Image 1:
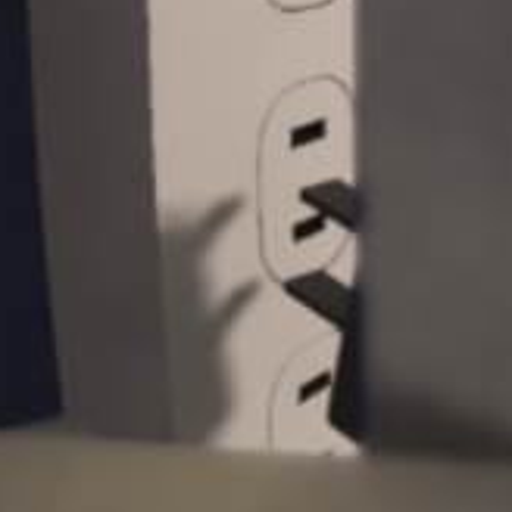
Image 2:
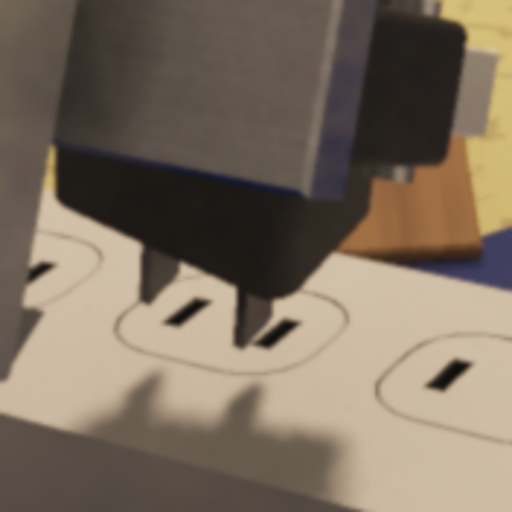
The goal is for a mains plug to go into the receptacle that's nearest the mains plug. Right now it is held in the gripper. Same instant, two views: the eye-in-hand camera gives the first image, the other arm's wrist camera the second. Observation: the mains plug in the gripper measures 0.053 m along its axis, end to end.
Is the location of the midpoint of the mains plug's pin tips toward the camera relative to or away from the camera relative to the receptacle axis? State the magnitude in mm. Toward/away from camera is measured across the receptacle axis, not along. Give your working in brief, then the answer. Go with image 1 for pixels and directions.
Image 1: tip at (307, 233), receptacle at (309, 180)
Image 2: tip at (205, 312), receptacle at (231, 322)
Let g be the gap along the axis, d the offset away from image 1's camera, and s the offset downward in image 1
s ≈ 6.5 mm
In image 1 it looks 1.0 mm out along the axis: 0.82 g + 0.57 d - 0.01 s = 1.0
In image 2 it looks -2.9 mm across the axis (right is positive): 0.83 d + 0.56 s = -2.9
Solving: g = 6.8 mm, d = -7.9 mm
So: 7.9 mm toward
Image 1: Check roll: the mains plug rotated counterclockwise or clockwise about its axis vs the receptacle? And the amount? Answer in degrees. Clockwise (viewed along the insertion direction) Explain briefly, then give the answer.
Across its tip, its midline runs from (298, 282) to (316, 181)
Matched to the receptacle, that would run from (298, 283) to (317, 181)
So it's rolled about 1° counterclockwise
So: 1° counterclockwise
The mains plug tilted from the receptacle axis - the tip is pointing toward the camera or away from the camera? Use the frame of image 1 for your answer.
Away
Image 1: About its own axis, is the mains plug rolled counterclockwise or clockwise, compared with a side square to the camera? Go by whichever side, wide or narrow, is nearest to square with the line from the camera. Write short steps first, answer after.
Across its tip, its midline runs from (298, 282) to (316, 181)
Square to the camera, that would run from (275, 282) to (339, 184)
So it's rolled about 35° counterclockwise
So: Counterclockwise
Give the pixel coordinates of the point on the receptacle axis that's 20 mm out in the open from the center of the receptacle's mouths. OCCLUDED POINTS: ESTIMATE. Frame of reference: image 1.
(442, 205)
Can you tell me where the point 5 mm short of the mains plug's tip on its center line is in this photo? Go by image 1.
(335, 251)
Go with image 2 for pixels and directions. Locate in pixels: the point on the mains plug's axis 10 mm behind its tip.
(209, 247)
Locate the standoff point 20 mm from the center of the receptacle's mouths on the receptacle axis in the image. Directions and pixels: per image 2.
(221, 169)
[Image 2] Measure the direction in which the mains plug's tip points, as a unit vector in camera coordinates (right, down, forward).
[-0.11, 0.81, 0.57]
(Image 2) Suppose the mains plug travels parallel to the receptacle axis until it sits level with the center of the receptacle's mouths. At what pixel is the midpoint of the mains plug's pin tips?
(208, 364)
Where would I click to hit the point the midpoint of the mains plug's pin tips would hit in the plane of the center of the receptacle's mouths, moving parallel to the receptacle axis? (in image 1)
(263, 224)
